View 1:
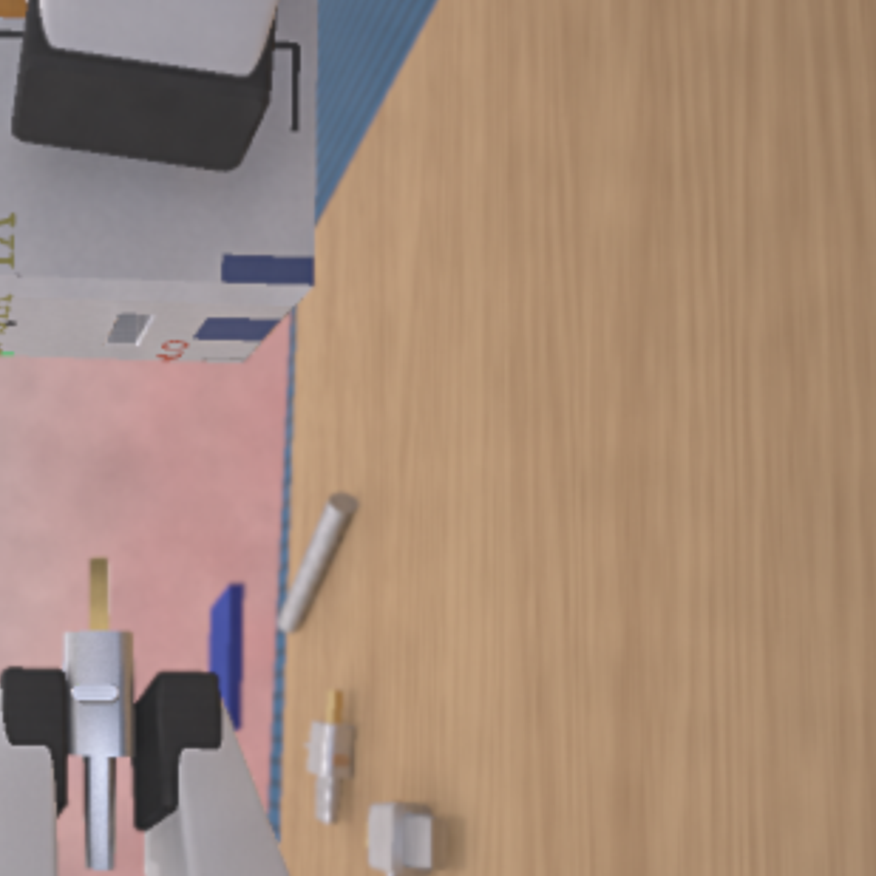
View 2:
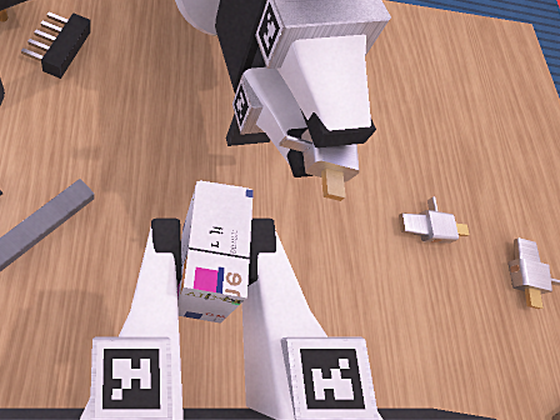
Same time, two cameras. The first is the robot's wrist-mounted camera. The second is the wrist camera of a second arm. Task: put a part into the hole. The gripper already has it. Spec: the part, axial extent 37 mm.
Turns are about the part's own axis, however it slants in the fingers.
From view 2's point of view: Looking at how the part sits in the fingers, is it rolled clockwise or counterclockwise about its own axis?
Clockwise
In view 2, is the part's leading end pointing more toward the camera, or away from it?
Toward
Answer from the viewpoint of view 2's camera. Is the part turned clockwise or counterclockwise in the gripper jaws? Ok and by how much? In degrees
12 degrees clockwise
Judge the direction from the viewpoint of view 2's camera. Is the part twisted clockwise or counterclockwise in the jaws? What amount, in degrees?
12 degrees clockwise
